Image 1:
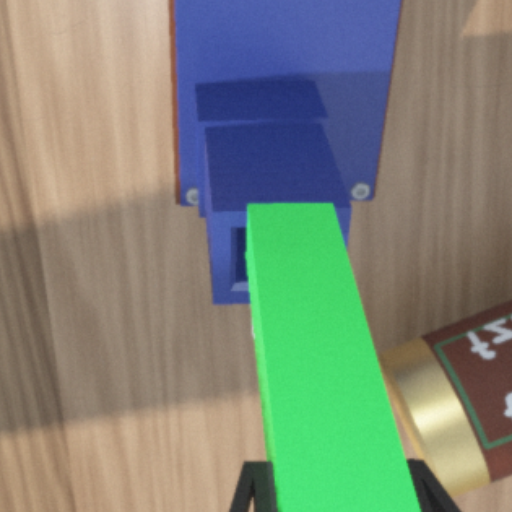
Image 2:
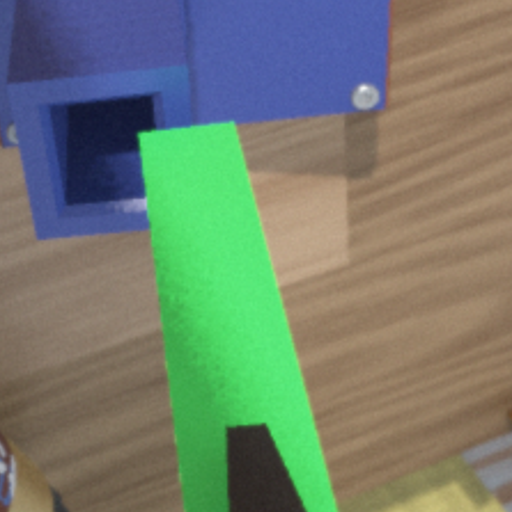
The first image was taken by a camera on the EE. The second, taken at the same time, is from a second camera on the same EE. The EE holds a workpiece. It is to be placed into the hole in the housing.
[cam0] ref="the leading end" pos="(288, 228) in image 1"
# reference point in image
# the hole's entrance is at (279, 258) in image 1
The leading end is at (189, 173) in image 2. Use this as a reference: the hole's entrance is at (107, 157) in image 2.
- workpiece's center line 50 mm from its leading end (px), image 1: (314, 372)
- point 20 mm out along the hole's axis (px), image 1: (289, 308)
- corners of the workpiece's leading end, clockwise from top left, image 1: (251, 205), (327, 203), (323, 251), (249, 252)
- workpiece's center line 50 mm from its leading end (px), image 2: (227, 376)
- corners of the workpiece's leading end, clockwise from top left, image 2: (144, 134), (227, 124), (233, 211), (153, 220)
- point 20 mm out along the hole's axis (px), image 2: (109, 226)
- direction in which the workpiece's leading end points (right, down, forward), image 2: [0.00, -0.55, 0.83]
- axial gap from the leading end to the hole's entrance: 6.5 mm
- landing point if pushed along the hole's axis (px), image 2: (186, 152)
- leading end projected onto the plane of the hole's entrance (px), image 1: (284, 214)
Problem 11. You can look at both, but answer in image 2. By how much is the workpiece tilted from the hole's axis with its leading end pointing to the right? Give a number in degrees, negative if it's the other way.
-1
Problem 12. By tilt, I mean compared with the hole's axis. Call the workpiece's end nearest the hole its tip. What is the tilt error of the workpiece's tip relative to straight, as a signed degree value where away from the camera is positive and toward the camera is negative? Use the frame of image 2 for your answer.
+2°
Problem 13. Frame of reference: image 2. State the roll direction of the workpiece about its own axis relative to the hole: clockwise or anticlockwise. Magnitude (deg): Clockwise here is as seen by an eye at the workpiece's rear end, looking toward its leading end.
0 degrees
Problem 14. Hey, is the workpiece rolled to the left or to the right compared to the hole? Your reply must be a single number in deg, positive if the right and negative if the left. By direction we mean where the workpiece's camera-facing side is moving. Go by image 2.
0
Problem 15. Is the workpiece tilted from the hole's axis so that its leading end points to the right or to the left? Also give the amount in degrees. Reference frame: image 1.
right, 1 degree
